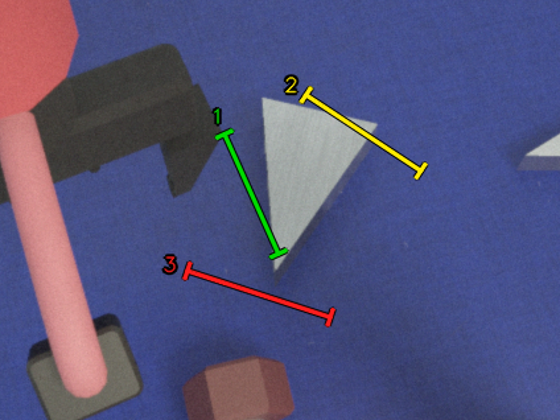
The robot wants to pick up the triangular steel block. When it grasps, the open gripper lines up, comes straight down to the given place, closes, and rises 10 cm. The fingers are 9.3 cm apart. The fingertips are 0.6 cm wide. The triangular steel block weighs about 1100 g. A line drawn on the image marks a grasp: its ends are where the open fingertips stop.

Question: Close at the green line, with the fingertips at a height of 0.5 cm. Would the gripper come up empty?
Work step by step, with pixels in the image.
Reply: Open fingertips: [224, 134] and [278, 253]
Way in: a finger hits the triangular steel block at [282, 237].
Answer: Yes
